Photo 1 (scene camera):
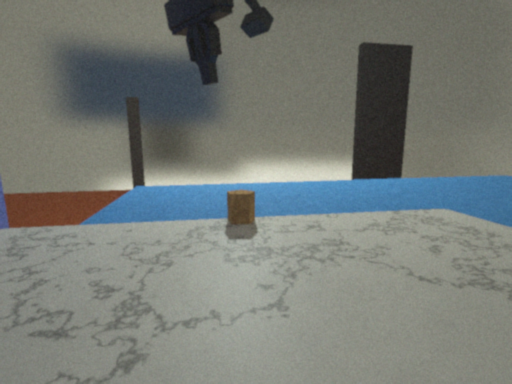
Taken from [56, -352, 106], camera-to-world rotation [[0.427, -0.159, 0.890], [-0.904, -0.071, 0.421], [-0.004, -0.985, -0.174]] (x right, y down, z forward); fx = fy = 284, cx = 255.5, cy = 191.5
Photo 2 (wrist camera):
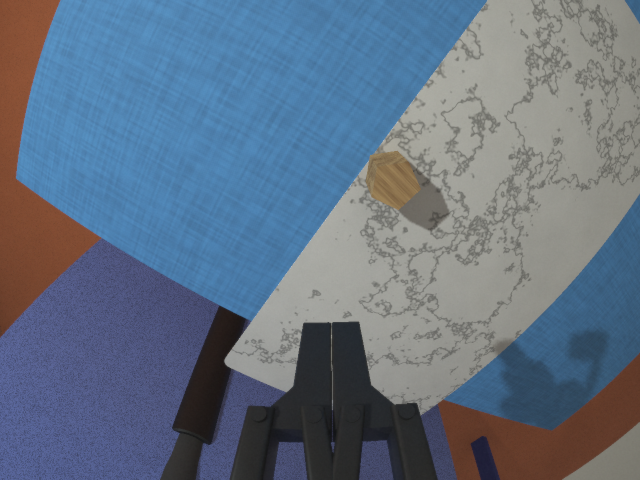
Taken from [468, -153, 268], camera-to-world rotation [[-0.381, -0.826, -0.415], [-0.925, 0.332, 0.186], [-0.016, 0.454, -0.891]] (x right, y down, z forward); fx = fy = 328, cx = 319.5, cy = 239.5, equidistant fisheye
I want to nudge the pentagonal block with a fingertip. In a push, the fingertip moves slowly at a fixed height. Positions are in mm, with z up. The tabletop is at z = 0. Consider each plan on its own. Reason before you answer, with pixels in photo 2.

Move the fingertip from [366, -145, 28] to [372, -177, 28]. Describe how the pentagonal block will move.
Center of mass: [390, 177]
Path: [363, 212] to [399, 191]
Looking along the push, its line passes 11 mm right of the center of mass.
Pushing on the right turns it counterclockwise.
Answer: It slides, and turns counterclockwise by about 25° (seen from above).

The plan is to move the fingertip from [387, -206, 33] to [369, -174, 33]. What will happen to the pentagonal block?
Center of mass: [390, 177]
Path: [430, 164] to [399, 199]
Looking along the push, its line passes 12 mm left of the center of mass.
Pushing on the left turns it clockwise.
Answer: It slides, and turns clockwise by about 45° (seen from above).

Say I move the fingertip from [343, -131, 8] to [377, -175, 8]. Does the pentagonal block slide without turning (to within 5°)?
Center of mass: [390, 177]
Path: [355, 231] to [390, 179]
Looking along the push, its line passes 5 mm right of the center of mass.
Pushing on the right turns it counterclockwise.
Answer: No.
